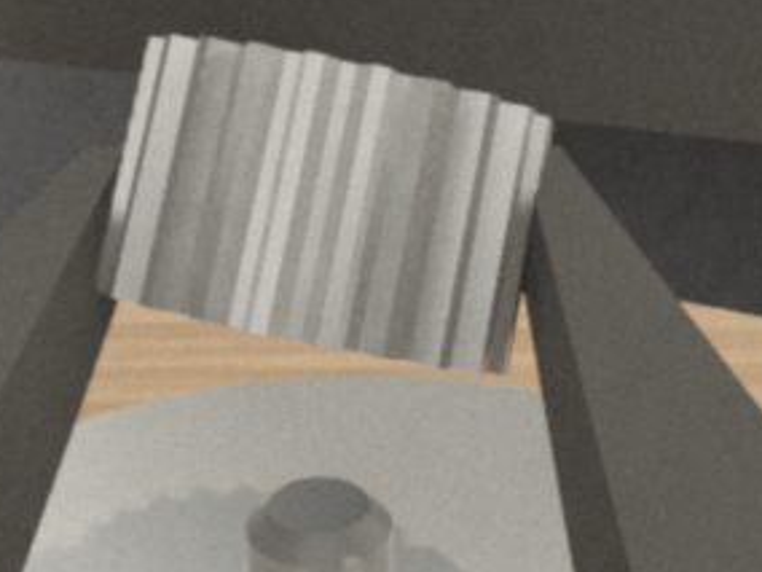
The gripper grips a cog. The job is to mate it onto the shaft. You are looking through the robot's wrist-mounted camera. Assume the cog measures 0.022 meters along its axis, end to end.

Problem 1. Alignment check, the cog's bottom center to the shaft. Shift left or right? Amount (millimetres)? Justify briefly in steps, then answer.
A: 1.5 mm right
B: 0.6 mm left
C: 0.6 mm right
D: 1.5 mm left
Bottom at (299, 330), shaft at (318, 504)
Gap along the axis ≈ 16.0 mm
Pushed straight on, it lands at (302, 495)
Its miss has a component of 16.8 px left
Scale that way ≈ 11.33 px/mm
Offset = 16.8 / 11.33 = 1.5 mm
=> A
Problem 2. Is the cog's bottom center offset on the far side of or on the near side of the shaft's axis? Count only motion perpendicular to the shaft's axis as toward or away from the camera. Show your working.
Bottom at (299, 330), shaft at (318, 504)
Gap along the axis ≈ 16.0 mm
Pushed straight on, it lands at (302, 495)
Its miss has a component of 8.9 px to the far side
Scale that way ≈ 6.25 px/mm
Offset = 8.9 / 6.25 = 1.4 mm
=> Far side
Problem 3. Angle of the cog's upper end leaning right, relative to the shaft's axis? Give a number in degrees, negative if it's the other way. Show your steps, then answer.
Bottom at (299, 330)
20 mm back along its center line: (346, 103)
If it were straight, that would be at (296, 109)
The difference has a component of 50.8 px right
At about 11.59 px/mm, that's 50.8 / 11.59 = 4.4 mm
Its upper end leans asin(4.4 / 20) = 13° that way, so its bottom points left
=> 13
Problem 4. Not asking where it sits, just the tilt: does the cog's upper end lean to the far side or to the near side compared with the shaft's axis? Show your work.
If it were straight, the cog would be seen about 64° from end-on
It's seen about 87° from end-on
Its upper end leans 87 - 64 = 23° to the far side, so its bottom points to the near side
=> Far side
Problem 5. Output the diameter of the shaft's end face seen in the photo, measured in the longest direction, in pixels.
102 px
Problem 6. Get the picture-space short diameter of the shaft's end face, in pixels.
56 px
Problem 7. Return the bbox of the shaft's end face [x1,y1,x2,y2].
[268, 476, 369, 533]
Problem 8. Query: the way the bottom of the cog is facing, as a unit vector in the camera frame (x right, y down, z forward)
[-0.20, 0.96, -0.18]
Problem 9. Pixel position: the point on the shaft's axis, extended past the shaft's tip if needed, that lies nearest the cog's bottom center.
(317, 337)
